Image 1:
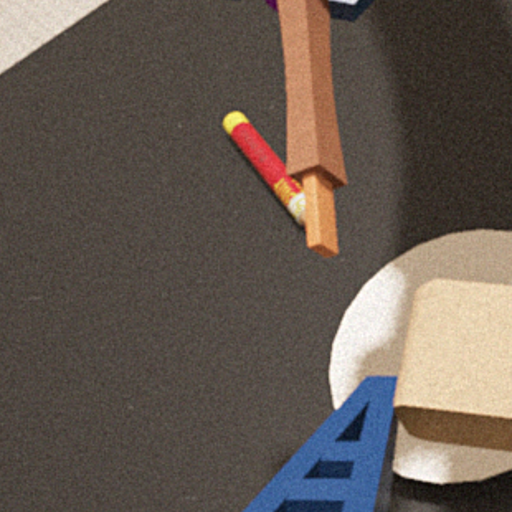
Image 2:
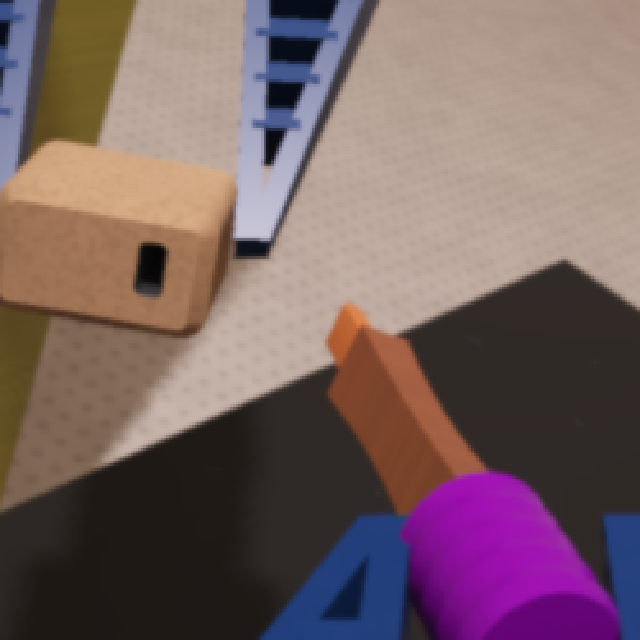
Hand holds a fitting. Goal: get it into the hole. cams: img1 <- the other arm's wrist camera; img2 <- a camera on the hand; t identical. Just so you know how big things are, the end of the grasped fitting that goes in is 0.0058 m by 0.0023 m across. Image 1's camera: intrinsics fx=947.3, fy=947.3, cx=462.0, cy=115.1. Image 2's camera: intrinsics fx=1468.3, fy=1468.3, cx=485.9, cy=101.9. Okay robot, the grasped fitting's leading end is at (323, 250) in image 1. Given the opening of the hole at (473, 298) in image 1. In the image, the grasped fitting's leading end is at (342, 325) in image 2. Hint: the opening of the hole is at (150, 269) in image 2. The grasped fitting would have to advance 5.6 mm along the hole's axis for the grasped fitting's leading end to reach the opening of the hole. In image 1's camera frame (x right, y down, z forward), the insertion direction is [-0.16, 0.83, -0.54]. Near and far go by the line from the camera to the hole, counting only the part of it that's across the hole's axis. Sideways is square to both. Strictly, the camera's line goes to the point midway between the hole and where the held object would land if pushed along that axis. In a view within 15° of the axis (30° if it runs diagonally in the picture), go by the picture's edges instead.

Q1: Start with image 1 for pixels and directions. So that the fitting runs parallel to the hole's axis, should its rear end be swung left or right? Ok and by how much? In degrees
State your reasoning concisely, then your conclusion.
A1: Leading end at (323, 250)
30 mm back along its center line: (310, 90)
If it were straight, that would be at (364, 92)
The difference has a component of 53.2 px left
At about 5.87 px/mm, that's 53.2 / 5.87 = 9.1 mm
Its rear end leans asin(9.1 / 30) = 18° that way, so its leading end points right
So: Right, 18 degrees
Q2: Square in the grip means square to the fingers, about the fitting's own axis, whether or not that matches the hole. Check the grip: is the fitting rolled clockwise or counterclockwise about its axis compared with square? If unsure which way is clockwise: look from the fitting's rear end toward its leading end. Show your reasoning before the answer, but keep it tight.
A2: Across its leading end, its midline runs from (316, 252) to (329, 248)
Square in the fingers, that would run from (315, 251) to (330, 250)
So it's rolled about 28° clockwise
So: Clockwise
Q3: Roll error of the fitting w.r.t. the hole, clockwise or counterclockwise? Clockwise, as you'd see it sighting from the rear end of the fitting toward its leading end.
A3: Clockwise
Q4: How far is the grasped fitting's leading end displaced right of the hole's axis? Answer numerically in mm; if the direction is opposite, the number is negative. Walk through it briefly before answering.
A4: Leading end at (323, 250), hole at (473, 298)
Gap along the axis ≈ 5.6 mm
Pushed straight in, it lands at (314, 284)
Its miss has a component of 158.2 px left
Scale that way ≈ 6.74 px/mm
Offset = 158.2 / 6.74 = 23.5 mm
So: -23.5
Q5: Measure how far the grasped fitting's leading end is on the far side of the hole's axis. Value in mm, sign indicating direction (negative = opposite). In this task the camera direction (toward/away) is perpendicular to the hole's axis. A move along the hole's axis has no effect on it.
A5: +6.9
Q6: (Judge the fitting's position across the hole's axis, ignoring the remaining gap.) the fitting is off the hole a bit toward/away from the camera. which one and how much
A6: away, 6.9 mm
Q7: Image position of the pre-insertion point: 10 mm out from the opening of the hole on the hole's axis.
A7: (483, 237)
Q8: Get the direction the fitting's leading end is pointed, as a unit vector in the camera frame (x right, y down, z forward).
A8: [0.15, 0.84, -0.52]
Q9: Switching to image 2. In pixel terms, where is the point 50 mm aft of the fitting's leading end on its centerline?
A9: (468, 537)
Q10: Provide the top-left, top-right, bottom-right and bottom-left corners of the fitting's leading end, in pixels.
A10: (344, 301), (360, 307), (340, 349), (323, 343)
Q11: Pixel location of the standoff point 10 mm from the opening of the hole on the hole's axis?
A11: (132, 301)
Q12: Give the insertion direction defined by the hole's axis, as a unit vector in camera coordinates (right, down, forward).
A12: [-0.01, -0.25, 0.97]
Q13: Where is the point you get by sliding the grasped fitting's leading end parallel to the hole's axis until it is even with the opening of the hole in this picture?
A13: (345, 307)
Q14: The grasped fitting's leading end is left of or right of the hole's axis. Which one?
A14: Right
